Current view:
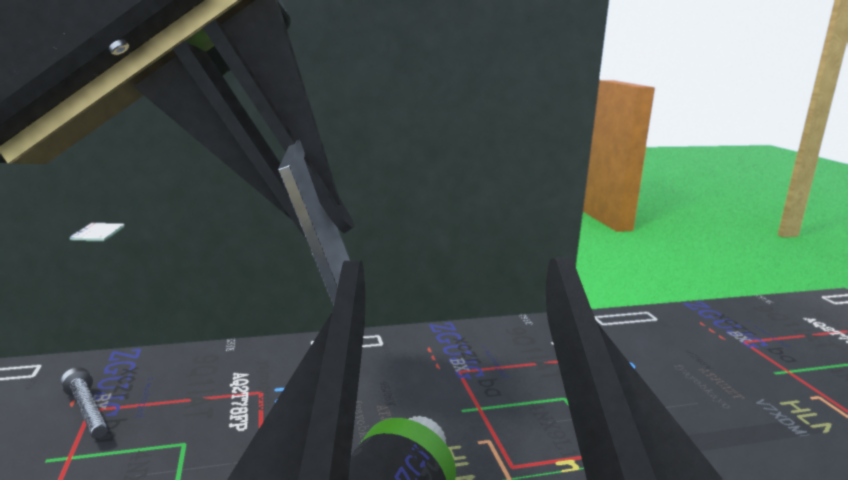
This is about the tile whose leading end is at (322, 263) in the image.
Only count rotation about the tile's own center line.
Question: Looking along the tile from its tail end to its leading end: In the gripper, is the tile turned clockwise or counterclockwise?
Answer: counterclockwise

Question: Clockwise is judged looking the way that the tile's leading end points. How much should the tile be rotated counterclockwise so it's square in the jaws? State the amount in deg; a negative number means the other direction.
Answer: -15
